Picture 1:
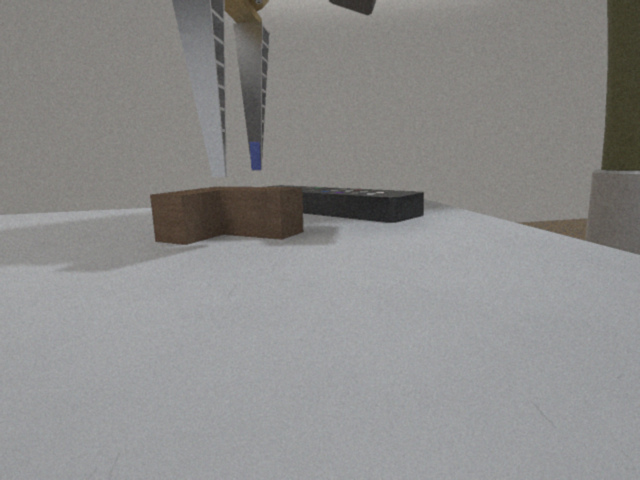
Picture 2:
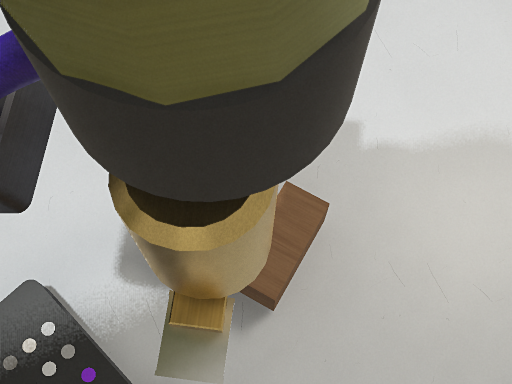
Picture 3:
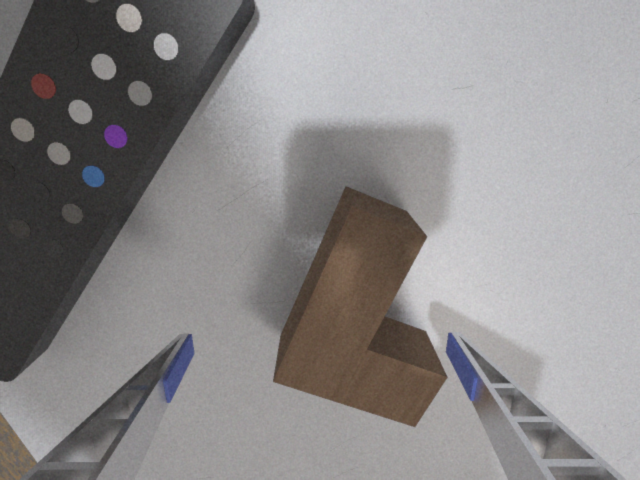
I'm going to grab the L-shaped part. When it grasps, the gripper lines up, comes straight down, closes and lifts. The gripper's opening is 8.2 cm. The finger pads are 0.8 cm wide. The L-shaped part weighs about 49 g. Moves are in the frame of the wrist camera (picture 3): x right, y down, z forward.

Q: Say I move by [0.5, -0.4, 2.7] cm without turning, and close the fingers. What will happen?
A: It's held firmly, and lifts cleanly.

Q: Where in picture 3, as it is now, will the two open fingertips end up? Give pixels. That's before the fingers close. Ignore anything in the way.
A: [229, 315] and [436, 314]

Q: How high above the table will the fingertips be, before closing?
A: 1.3 cm
